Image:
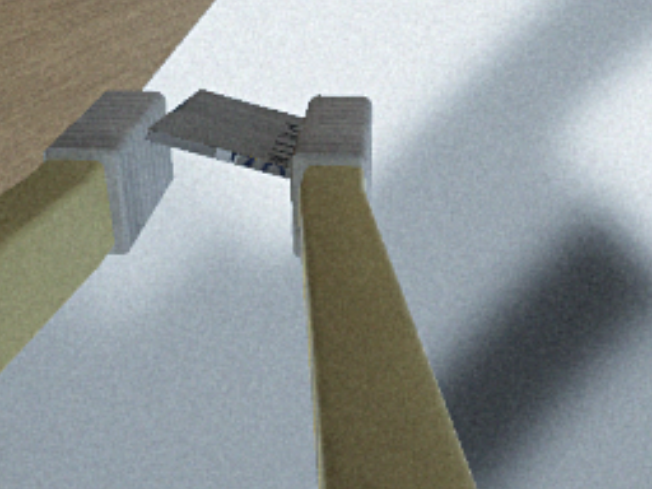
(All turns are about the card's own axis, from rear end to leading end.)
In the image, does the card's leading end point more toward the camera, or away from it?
away
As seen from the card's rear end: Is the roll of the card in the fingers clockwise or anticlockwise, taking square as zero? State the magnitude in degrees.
clockwise, 15°
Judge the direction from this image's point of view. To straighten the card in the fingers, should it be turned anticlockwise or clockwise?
anticlockwise
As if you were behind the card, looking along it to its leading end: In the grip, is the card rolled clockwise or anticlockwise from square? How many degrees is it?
clockwise, 15°
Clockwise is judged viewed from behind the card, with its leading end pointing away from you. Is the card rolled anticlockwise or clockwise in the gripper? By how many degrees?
clockwise, 15°
